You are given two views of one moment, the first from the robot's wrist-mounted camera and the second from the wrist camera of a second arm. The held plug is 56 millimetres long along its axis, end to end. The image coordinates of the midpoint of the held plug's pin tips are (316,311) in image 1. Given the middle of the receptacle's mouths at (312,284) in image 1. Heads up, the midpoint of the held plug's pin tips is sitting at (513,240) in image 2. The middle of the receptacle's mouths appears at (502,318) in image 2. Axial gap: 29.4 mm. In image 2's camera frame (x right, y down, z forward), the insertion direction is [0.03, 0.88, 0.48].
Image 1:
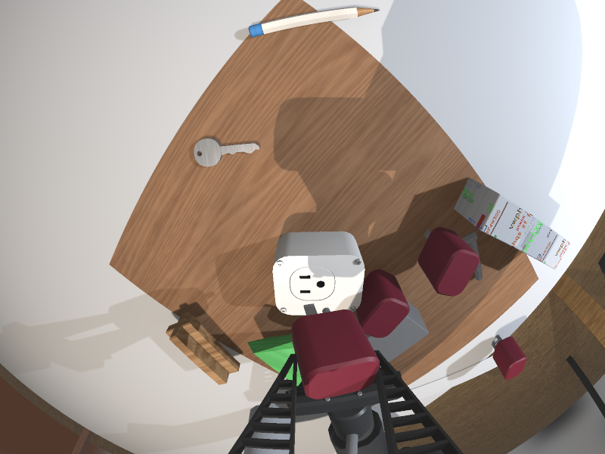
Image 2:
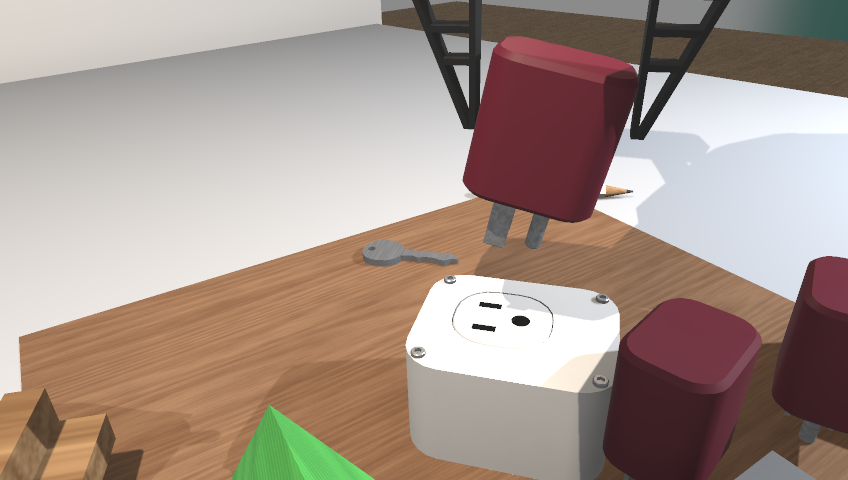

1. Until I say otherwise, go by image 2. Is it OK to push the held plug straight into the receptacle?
No. Swing the held plug's back end 12 degrees left, pivoting on its leading end. Move the held plug 2.0 mm left. Then push it straight in.
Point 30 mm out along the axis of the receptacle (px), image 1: (313,312)
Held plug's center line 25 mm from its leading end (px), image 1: (327,339)
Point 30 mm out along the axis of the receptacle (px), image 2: (506,237)
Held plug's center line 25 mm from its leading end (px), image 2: (535,165)
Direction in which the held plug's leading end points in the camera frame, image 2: [-0.18, 0.84, 0.51]
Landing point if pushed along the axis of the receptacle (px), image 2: (508,318)
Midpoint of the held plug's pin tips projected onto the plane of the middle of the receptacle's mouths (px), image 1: (315,284)

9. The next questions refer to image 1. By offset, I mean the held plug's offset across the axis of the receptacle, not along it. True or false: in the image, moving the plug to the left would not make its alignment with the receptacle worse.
True

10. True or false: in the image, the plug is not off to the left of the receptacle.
True
